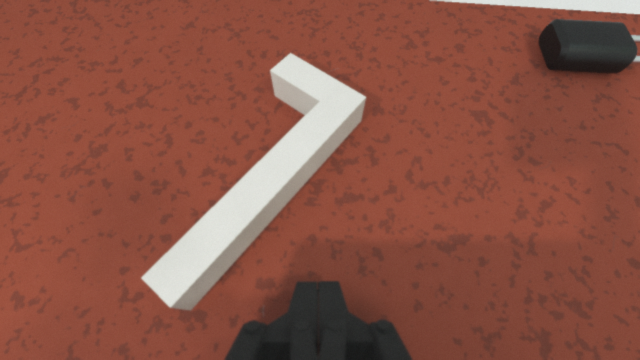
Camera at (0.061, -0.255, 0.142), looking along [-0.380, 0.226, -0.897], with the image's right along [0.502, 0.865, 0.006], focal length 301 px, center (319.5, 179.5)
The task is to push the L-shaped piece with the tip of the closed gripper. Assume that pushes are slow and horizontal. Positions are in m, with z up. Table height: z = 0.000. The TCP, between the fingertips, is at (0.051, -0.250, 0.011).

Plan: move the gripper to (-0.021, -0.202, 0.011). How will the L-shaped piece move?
It slides, and turns counterclockwise by about 10° (seen from above).

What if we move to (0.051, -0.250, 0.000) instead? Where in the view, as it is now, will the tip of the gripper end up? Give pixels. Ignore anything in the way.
(318, 298)

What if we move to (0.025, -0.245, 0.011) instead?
(297, 236)

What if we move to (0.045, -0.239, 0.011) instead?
(333, 269)

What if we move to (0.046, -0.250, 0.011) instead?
(312, 286)
